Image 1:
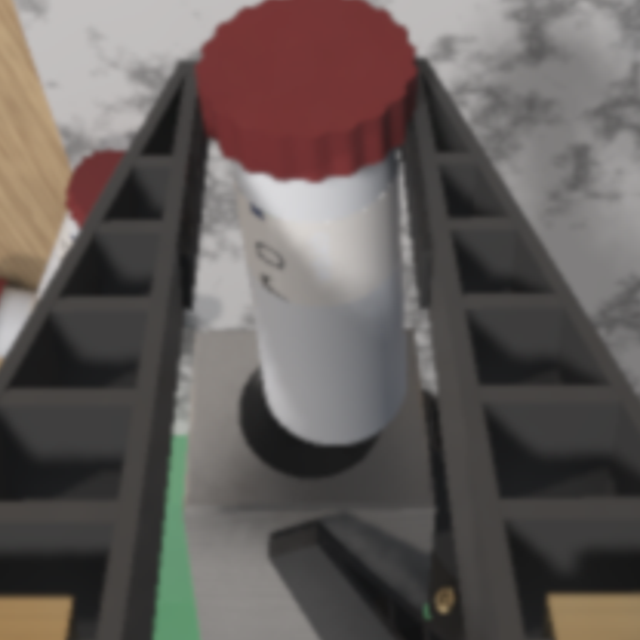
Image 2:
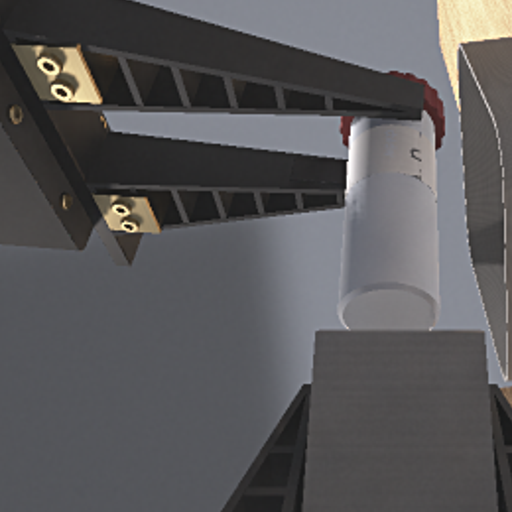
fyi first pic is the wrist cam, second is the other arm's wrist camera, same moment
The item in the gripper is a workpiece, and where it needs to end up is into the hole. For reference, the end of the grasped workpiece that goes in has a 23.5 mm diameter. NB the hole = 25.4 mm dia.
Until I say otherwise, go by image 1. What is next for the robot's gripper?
Swing the workpiece's rear end 3 deg right, pivoting on its tip. Shift the workpiece 4.3 mm left and 2.9 mm farther from the camera. Then slide it straight in.
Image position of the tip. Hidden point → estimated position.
[336, 381]
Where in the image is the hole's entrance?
[310, 409]
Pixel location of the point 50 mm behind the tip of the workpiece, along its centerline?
[316, 169]
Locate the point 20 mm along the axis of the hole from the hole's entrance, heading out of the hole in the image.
[309, 337]
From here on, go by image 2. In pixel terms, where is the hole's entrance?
[401, 373]
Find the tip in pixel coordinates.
[388, 317]
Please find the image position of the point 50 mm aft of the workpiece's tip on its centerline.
[391, 164]
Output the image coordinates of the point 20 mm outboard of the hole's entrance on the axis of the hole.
[401, 298]
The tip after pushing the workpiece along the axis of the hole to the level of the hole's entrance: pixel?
[388, 364]
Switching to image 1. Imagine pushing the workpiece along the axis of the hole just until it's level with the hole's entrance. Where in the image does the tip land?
[336, 424]
